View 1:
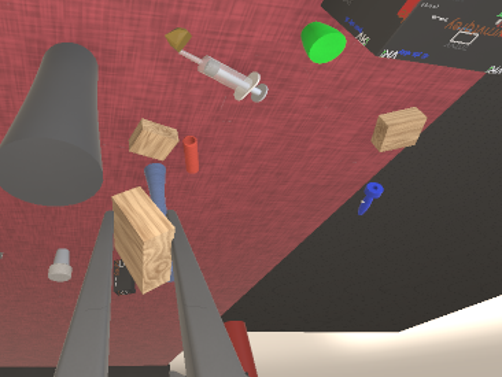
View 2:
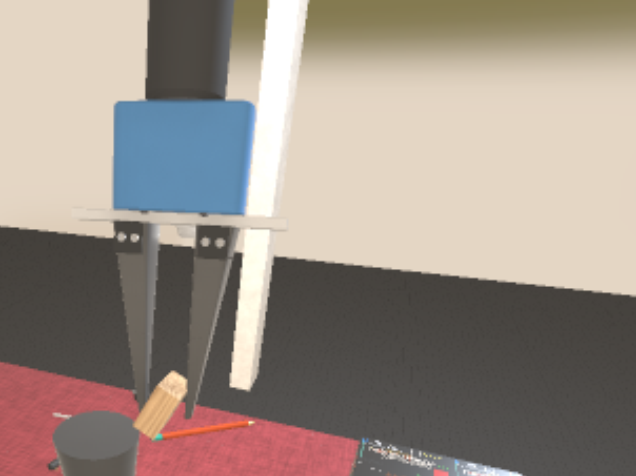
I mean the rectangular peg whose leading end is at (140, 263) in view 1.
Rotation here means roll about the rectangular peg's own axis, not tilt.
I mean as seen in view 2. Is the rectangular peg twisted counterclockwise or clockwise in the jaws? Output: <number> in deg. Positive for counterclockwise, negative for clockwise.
-27.4
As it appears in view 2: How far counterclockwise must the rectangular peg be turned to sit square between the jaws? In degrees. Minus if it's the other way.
27.4
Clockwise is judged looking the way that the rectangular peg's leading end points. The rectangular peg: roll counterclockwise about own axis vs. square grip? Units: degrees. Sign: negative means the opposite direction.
27.4
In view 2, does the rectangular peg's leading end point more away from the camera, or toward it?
Toward
